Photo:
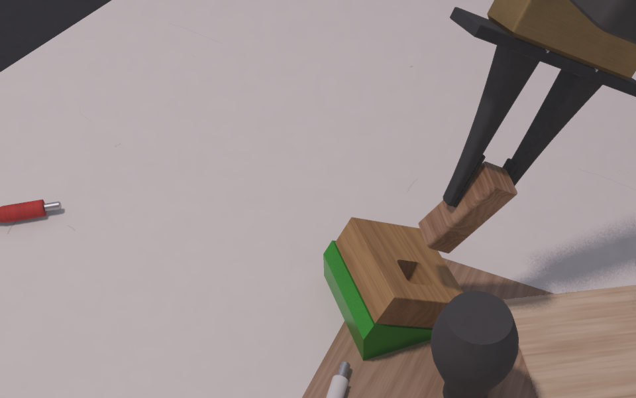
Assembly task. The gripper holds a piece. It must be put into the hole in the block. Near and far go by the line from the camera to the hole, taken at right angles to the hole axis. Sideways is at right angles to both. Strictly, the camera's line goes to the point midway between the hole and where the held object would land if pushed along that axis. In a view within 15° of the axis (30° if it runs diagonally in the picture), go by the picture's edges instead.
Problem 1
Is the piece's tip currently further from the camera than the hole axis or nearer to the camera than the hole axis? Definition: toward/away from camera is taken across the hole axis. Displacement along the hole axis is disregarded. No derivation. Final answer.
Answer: Further

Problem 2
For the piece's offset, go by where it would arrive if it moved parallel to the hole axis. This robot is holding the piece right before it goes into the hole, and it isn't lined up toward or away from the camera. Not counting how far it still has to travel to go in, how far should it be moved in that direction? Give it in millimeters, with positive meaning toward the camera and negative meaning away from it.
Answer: +2.7 mm

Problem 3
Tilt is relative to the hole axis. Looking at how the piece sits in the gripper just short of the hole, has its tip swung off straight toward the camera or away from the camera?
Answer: Its tip has swung 3° away from the camera.

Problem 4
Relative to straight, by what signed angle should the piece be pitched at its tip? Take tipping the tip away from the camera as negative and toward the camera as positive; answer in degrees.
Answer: +3°

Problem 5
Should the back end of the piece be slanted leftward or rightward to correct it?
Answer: It should be slanted leftward.

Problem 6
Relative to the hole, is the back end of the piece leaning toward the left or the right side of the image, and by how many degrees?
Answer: Toward the right side, 10 degrees

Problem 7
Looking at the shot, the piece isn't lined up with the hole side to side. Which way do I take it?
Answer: Right
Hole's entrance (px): [415, 272]
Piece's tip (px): [434, 237]
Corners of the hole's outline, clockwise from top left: [395, 259], [420, 262], [434, 286], [408, 283]
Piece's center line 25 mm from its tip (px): [464, 210]
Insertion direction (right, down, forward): [-0.45, 0.74, 0.50]
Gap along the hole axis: 23.6 mm
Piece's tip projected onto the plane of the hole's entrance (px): [412, 267]
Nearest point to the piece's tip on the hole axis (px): [437, 242]
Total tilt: 11 deg
